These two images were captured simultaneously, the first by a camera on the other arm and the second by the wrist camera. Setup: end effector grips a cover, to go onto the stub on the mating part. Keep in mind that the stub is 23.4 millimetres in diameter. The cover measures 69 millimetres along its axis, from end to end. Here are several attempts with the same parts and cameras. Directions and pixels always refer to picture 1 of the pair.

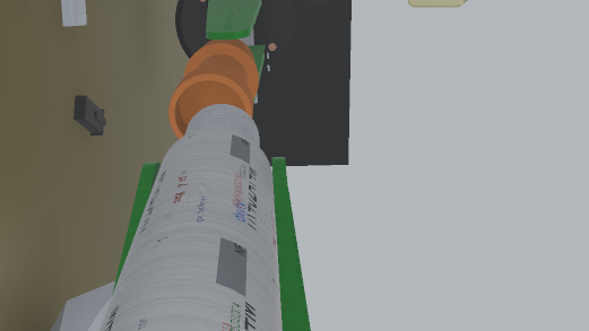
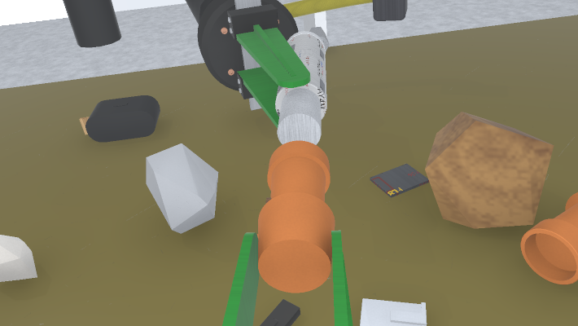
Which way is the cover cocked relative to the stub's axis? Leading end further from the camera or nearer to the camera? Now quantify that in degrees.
further, 1°
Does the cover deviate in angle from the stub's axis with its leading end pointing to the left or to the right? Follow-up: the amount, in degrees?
left, 2°
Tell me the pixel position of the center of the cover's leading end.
(210, 114)
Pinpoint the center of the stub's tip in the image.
(222, 139)
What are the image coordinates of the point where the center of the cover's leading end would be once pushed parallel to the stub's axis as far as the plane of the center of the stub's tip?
(204, 138)
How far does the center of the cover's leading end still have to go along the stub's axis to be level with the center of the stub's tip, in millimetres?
23.5 mm

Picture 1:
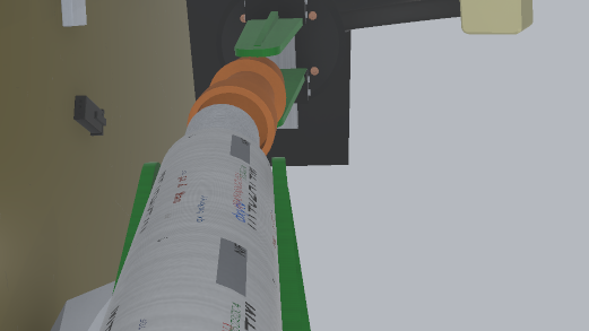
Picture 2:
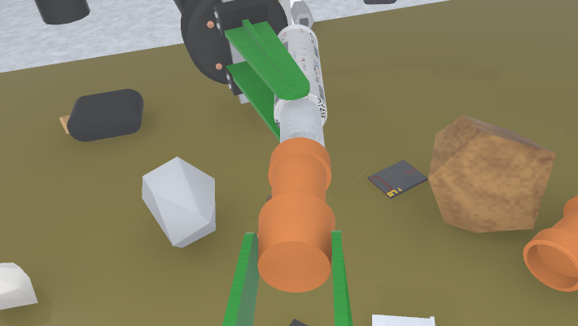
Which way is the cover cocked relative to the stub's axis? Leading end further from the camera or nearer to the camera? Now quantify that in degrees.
nearer, 2°
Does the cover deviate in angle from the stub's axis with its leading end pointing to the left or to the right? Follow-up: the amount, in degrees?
left, 7°
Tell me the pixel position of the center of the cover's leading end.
(230, 129)
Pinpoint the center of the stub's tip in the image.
(222, 139)
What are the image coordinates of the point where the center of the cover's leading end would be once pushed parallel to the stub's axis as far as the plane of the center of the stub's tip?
(228, 142)
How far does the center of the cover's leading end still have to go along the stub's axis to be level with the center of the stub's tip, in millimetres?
12.7 mm

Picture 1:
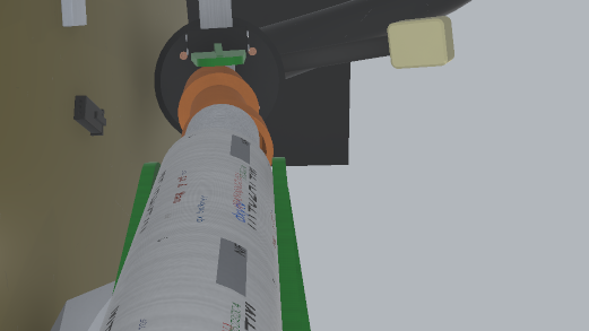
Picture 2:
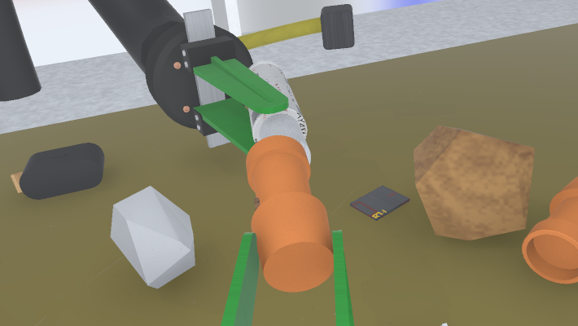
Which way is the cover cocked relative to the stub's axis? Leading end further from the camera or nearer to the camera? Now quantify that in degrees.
nearer, 1°
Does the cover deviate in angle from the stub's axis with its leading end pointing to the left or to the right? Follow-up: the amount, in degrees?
right, 7°
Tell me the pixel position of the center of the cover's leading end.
(227, 154)
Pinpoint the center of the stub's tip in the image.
(222, 139)
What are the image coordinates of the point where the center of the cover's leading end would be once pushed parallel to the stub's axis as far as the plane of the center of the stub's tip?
(227, 156)
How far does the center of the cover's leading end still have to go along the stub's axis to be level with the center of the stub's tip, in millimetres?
2.0 mm
